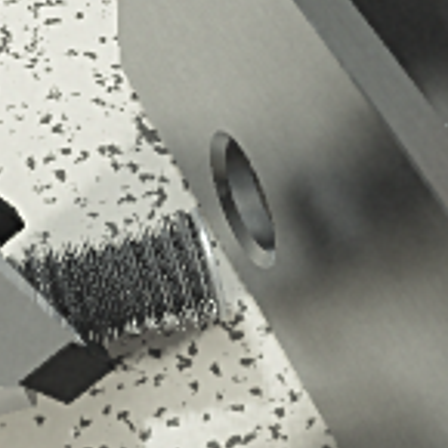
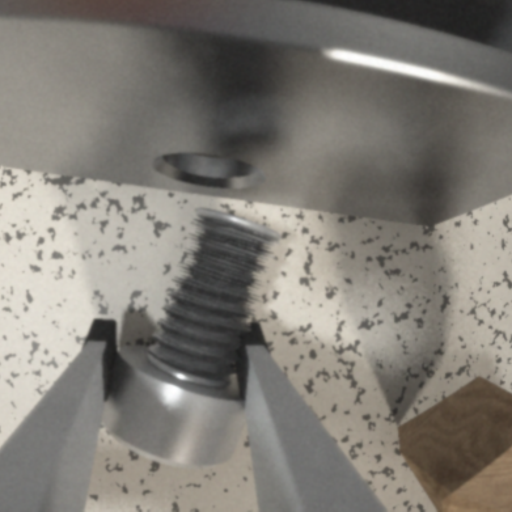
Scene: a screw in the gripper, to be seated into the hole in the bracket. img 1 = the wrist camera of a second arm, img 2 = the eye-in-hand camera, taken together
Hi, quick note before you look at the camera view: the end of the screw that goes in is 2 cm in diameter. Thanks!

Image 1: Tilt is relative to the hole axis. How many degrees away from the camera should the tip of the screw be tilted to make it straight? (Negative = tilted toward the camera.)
11°

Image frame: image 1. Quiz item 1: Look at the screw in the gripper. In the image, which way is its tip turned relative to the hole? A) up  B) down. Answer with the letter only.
B

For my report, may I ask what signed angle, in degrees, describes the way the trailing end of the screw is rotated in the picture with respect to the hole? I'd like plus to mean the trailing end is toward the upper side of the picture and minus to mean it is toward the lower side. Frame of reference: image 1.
+6°

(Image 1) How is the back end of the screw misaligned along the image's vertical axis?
Tilted up

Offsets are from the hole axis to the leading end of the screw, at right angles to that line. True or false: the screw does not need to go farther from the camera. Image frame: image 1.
False

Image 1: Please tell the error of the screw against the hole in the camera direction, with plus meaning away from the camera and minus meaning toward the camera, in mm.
-2.3 mm

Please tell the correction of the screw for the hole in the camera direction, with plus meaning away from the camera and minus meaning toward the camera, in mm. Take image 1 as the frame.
+2.3 mm

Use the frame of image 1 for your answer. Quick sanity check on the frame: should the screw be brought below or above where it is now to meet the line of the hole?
Above

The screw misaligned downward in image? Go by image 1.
Yes
